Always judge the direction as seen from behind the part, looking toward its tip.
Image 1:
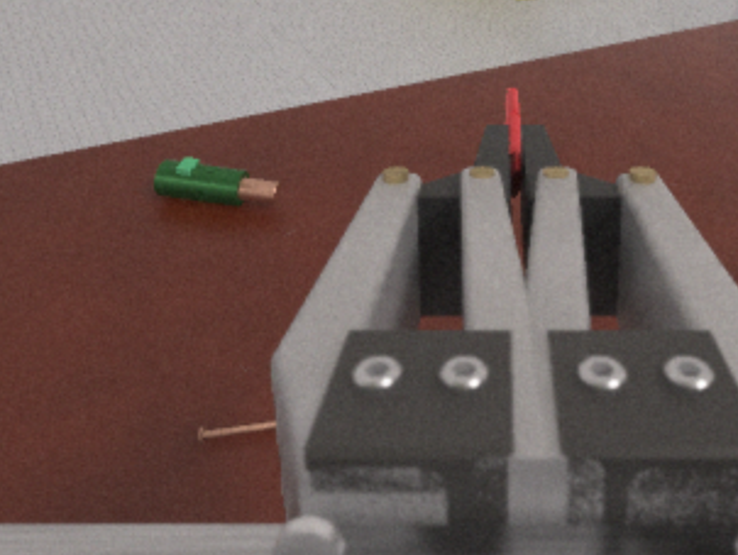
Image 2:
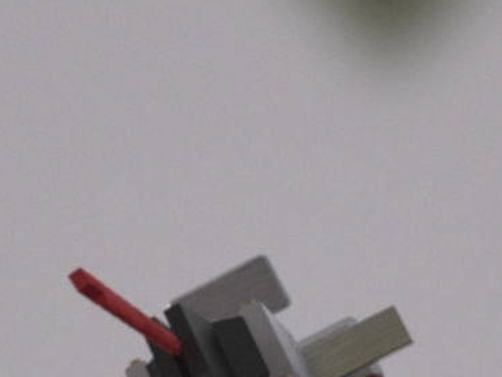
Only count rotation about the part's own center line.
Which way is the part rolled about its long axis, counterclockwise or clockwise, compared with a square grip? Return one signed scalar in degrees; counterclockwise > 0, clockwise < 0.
-9
